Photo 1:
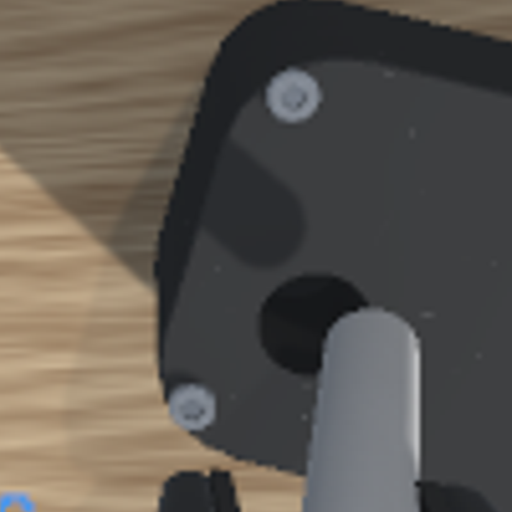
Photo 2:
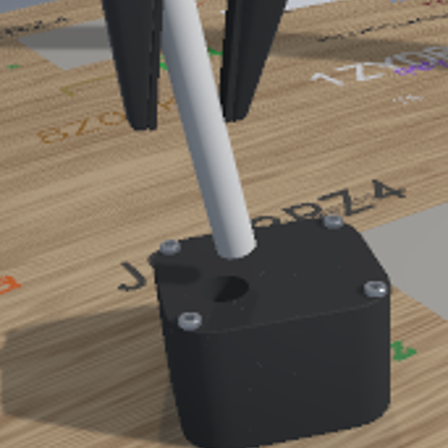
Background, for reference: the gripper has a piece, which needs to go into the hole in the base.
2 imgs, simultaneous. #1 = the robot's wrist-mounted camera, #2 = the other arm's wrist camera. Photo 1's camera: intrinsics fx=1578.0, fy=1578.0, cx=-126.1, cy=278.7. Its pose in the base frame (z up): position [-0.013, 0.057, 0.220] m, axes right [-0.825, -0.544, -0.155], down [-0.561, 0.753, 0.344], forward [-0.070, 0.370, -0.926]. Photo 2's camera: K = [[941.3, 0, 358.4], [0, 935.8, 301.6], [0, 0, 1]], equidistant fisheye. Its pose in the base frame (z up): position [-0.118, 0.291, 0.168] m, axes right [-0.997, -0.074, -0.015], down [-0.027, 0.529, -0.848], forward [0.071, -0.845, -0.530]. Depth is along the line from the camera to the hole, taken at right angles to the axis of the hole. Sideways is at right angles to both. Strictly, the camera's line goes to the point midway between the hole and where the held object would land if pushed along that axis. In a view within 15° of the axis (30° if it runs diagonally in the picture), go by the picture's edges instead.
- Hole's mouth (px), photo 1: (314, 325)
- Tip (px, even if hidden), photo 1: (371, 348)
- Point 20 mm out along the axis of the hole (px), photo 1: (335, 399)
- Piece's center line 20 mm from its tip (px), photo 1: (365, 426)
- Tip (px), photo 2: (237, 249)
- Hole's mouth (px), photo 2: (223, 288)
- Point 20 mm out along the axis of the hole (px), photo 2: (216, 215)
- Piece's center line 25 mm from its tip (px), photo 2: (213, 159)
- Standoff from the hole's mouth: 0.0089 m
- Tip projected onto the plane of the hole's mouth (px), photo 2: (240, 281)
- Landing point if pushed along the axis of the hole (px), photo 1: (360, 318)

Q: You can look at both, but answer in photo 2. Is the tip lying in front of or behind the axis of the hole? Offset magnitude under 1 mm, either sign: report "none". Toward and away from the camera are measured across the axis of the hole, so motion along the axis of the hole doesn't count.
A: Behind

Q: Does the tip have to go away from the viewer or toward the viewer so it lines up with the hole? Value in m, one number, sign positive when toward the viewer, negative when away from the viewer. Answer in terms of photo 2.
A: 0.0027

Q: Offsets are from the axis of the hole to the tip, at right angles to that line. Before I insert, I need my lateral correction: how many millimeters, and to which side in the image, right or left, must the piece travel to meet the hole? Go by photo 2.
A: 4.2 mm, left

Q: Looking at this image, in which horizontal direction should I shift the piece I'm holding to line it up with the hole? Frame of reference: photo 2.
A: To the left.

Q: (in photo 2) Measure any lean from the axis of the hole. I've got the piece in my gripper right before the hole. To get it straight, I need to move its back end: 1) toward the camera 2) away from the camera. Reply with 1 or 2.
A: 2

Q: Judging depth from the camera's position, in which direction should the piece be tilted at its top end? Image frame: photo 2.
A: Away from the camera's position

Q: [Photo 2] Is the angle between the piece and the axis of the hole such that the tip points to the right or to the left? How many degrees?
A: 9° right
